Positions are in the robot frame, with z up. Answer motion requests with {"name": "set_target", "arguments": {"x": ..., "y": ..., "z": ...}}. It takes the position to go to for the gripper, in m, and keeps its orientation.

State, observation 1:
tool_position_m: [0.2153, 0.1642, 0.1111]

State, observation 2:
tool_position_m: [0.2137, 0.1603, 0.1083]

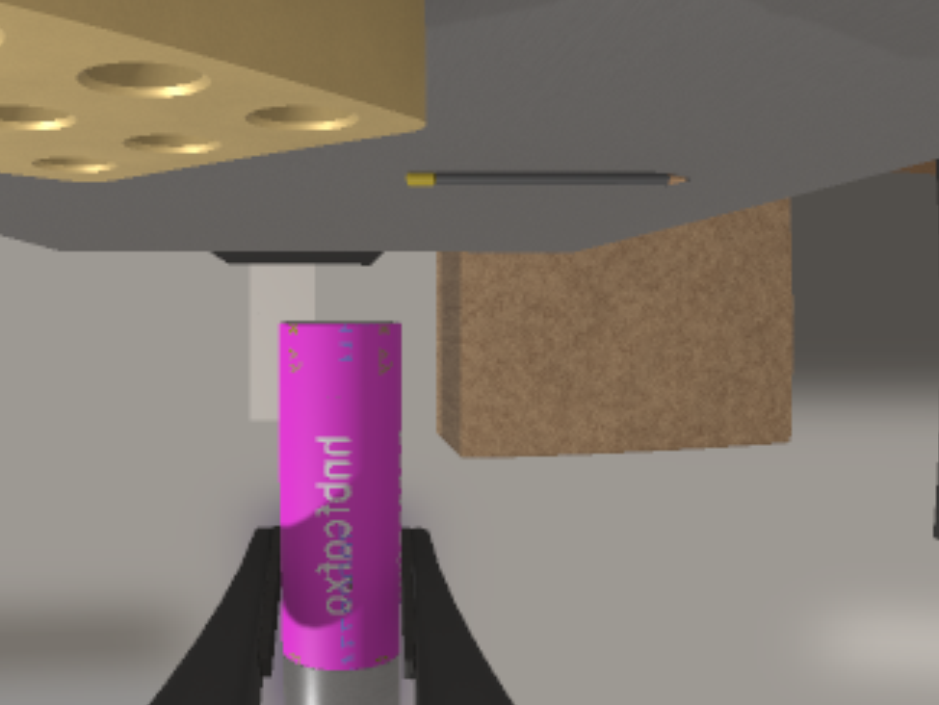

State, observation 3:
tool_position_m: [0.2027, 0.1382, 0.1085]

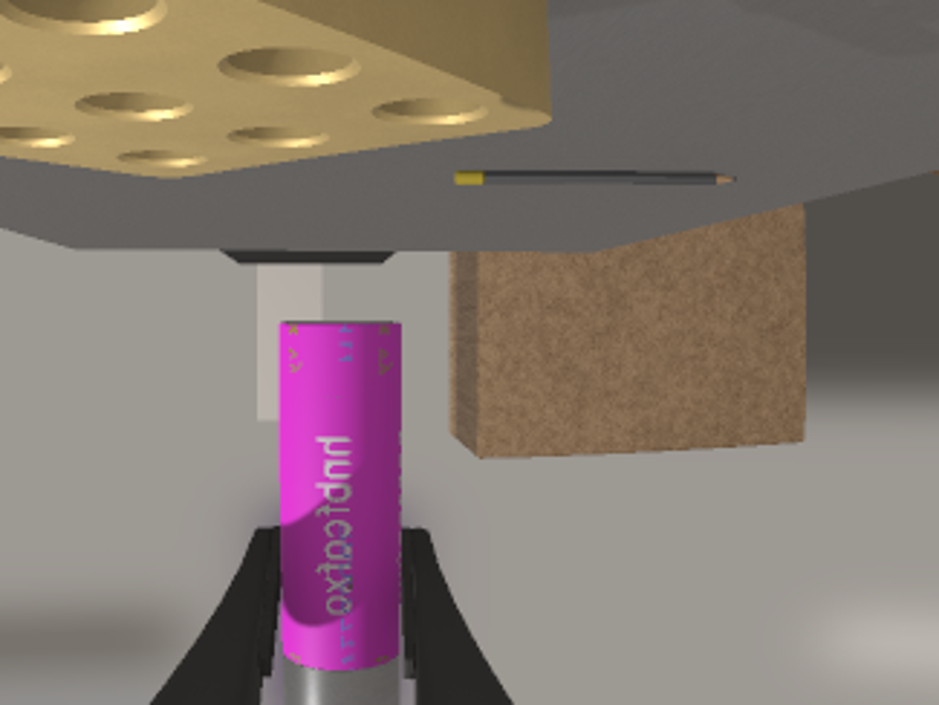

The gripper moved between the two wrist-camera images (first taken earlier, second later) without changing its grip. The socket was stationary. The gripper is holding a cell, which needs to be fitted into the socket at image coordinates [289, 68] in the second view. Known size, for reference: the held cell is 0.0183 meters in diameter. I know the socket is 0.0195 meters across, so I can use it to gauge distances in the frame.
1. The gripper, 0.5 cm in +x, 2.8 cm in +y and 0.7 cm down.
{"name": "set_target", "arguments": {"x": 0.2077, "y": 0.1662, "z": 0.1015}}
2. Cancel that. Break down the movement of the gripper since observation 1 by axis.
[-0.0126, -0.0260, -0.0026]
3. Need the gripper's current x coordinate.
0.2027 m
